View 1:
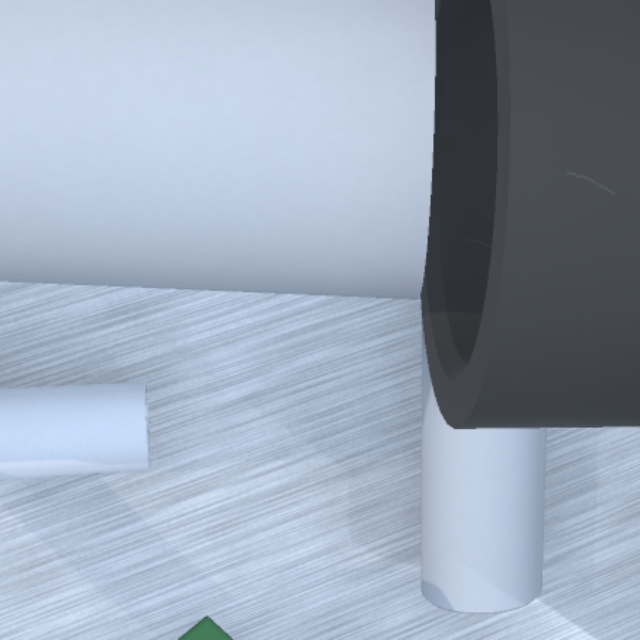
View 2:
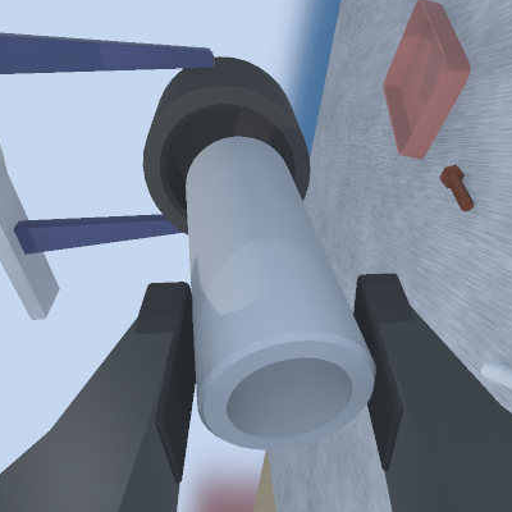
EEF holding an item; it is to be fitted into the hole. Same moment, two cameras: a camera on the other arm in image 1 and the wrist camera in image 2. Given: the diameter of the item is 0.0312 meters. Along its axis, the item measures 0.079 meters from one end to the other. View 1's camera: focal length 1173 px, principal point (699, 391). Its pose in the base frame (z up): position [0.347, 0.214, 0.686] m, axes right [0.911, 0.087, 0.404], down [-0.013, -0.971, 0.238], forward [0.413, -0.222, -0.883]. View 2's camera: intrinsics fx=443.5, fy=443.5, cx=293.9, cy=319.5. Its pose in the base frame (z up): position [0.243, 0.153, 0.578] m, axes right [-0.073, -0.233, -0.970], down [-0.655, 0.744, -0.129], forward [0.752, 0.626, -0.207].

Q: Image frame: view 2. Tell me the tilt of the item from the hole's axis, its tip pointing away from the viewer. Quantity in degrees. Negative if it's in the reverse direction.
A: -1
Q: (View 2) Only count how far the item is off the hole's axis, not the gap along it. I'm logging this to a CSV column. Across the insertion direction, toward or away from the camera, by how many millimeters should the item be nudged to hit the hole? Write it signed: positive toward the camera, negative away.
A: 3.3
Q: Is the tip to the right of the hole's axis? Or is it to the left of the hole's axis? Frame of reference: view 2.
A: Right
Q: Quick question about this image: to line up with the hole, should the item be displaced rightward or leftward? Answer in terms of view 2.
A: It should be displaced leftward.
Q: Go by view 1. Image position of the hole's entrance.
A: (454, 168)
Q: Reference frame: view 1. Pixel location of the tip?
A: (422, 135)
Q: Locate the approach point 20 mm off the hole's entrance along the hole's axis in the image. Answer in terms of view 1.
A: (223, 152)
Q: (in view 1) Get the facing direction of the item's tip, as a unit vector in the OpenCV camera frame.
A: [0.96, 0.02, 0.29]
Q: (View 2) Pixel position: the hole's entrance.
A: (229, 175)
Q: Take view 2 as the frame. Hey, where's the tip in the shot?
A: (239, 189)
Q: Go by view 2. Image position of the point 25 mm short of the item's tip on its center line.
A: (250, 234)
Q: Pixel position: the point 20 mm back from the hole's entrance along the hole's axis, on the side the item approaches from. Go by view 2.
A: (230, 207)
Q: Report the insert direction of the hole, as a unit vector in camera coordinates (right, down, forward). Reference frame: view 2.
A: [-0.12, -0.66, 0.74]
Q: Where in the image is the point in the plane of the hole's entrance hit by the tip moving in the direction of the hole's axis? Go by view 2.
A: (239, 185)
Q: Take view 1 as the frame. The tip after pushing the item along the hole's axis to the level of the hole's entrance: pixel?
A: (449, 137)
